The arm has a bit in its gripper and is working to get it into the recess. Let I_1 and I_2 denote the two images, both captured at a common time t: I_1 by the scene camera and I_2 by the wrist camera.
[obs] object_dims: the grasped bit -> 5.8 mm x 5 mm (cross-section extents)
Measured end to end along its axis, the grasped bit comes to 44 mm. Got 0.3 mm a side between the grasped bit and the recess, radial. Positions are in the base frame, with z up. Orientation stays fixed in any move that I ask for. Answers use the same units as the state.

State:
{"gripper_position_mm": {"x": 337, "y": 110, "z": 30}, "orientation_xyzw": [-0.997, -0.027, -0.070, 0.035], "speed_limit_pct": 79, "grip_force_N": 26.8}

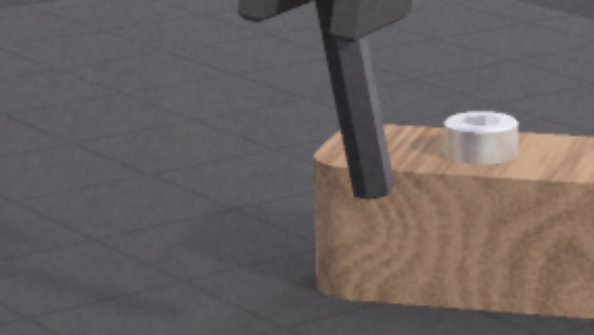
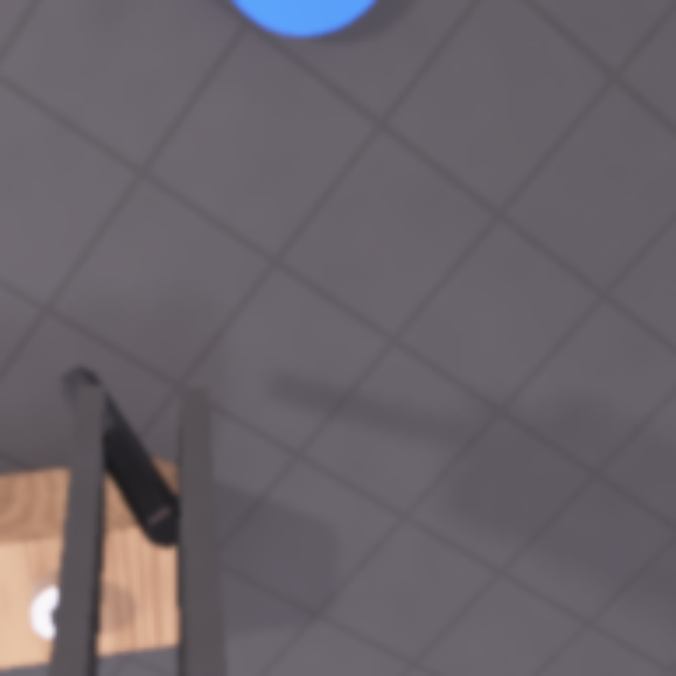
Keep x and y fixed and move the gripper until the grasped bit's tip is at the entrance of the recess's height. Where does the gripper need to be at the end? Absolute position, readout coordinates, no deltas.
{"x": 337, "y": 110, "z": 29}
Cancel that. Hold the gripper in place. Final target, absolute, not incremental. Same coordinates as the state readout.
{"x": 337, "y": 110, "z": 30}
